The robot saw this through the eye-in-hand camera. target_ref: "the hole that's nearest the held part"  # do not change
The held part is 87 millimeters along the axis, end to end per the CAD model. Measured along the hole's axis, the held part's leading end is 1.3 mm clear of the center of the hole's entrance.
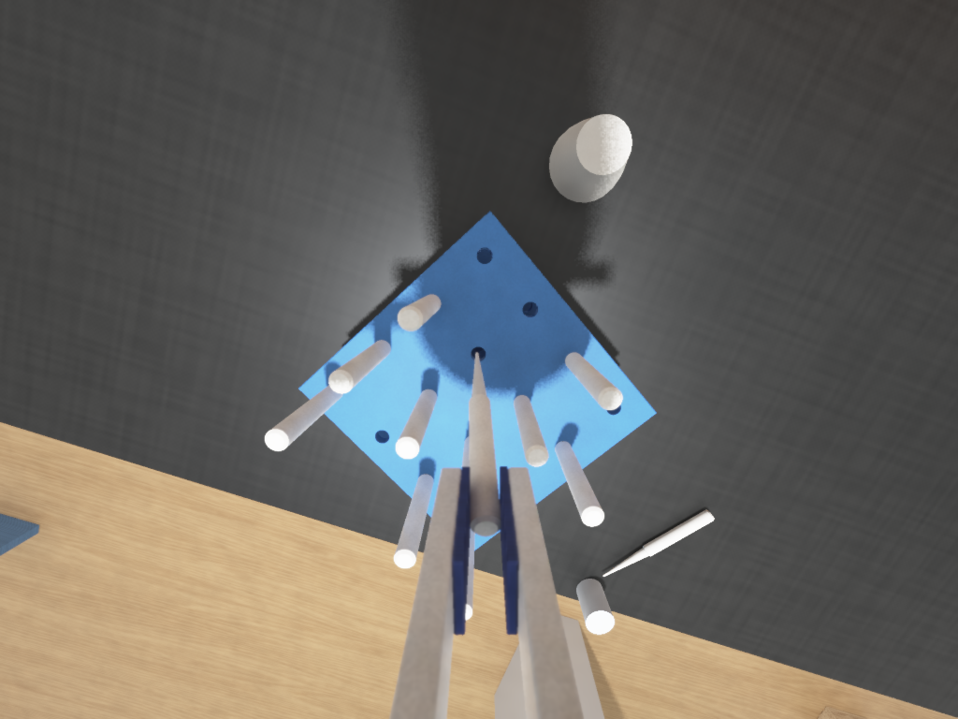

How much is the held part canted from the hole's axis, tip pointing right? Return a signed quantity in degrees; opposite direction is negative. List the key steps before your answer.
Tip at [476, 353]
50 mm back along its center line: [480, 428]
If it were straight, that would be at [474, 388]
The difference has a component of 6.4 px right
At about 3.11 px/mm, that's 6.4 / 3.11 = 2.1 mm
Its rear end leans asin(2.1 / 50) = 2° that way, so its tip points left
=> -2
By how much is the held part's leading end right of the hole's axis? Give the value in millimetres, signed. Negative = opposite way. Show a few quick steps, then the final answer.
Tip at [476, 353], hole at [478, 354]
Gap along the axis ≈ 1.3 mm
Pushed straight in, it lands at [476, 352]
Its miss has a component of 1.4 px left
Scale that way ≈ 2.24 px/mm
Offset = 1.4 / 2.24 = 0.6 mm
=> -0.6
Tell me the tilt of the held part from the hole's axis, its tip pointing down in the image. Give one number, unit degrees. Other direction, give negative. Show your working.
Tip at [476, 353]
50 mm back along its center line: [480, 428]
If it were straight, that would be at [474, 388]
The difference has a component of 42.1 px down in the image
At about 2.94 px/mm, that's 42.1 / 2.94 = 14.3 mm
Its rear end leans asin(14.3 / 50) = 17° that way, so its tip points up in the image
=> -17
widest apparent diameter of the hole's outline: 15 px
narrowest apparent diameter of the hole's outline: 15 px
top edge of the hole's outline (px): [478, 346]
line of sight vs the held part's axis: 29°
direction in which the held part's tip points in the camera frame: [-0.04, -0.49, 0.87]
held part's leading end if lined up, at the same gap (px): [478, 354]
